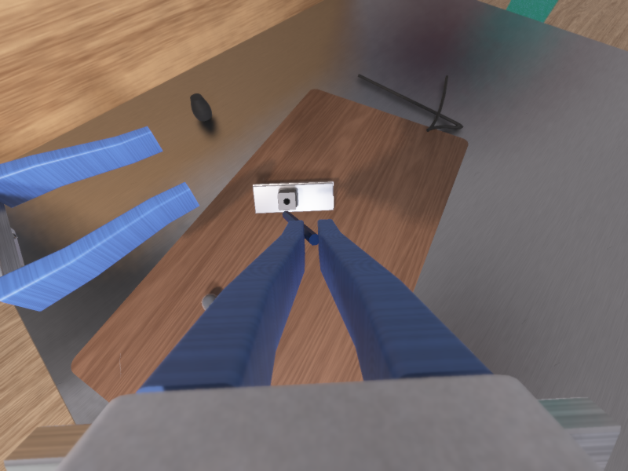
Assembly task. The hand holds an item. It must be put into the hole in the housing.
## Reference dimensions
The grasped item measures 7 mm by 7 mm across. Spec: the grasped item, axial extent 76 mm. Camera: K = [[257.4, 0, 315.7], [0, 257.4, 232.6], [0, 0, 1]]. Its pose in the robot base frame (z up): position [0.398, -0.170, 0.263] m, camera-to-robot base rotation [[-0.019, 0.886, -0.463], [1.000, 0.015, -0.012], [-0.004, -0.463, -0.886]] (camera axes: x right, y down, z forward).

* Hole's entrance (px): [286, 201]
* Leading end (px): [286, 214]
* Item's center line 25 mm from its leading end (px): [293, 221]
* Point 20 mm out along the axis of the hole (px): [285, 204]
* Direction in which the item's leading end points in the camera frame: [-0.33, -0.26, 0.91]
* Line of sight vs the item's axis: 17 degrees

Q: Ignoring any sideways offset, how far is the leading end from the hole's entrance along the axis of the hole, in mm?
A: Can't tell exactly from nearly end-on: probably 72 to 104 mm. A side view would settle it.
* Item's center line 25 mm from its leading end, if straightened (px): [283, 221]
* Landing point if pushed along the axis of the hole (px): [292, 199]

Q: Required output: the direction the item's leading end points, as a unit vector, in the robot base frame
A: [-0.65, -0.35, -0.68]

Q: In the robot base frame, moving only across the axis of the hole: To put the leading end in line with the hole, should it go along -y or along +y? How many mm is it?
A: -y, 6.2 mm

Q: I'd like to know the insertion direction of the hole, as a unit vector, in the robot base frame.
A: [-0.70, -0.05, -0.71]

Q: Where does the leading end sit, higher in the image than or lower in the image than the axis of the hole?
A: Higher

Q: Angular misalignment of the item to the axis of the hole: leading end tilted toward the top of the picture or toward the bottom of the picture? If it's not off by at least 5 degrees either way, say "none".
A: none

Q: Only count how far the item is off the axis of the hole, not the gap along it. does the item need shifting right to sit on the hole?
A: no

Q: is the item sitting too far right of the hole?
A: yes

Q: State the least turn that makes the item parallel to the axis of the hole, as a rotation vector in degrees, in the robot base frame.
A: [12, 1, -12]

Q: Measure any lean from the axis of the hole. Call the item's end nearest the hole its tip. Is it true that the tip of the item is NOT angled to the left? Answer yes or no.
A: no
